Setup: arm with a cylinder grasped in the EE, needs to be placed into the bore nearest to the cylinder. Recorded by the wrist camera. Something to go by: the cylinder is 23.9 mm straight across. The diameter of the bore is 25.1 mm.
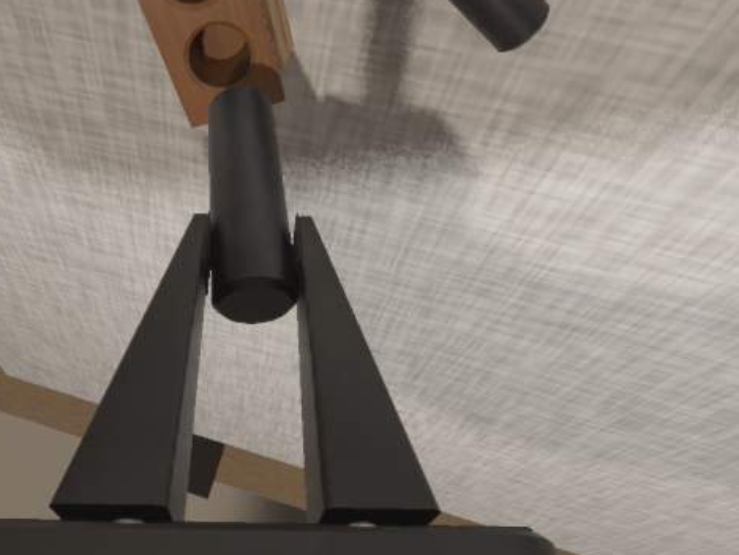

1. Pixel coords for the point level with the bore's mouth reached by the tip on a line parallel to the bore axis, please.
(237, 76)
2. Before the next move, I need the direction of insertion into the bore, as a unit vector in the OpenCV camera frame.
[-0.07, -0.69, 0.72]
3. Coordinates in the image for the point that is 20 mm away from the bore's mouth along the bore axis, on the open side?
(220, 80)
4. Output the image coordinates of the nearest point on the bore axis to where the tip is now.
(220, 92)
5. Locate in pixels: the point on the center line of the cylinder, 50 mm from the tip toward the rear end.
(248, 215)
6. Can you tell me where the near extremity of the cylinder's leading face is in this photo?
(239, 87)
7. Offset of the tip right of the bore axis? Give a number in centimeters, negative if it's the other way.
0.68
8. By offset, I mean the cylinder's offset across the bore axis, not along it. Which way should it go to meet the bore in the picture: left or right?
Left
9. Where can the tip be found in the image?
(240, 110)
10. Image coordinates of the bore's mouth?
(219, 59)
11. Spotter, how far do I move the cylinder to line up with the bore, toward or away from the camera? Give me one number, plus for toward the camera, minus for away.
+7.1 mm
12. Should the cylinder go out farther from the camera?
No
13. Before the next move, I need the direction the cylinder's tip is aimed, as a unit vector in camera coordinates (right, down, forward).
[-0.07, -0.82, 0.57]
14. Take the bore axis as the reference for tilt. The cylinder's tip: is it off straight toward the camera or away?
Toward, by 11°.
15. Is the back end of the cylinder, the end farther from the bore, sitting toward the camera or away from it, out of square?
Away from it
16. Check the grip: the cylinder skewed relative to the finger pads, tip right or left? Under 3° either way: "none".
left
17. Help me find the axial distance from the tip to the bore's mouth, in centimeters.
3.00 cm
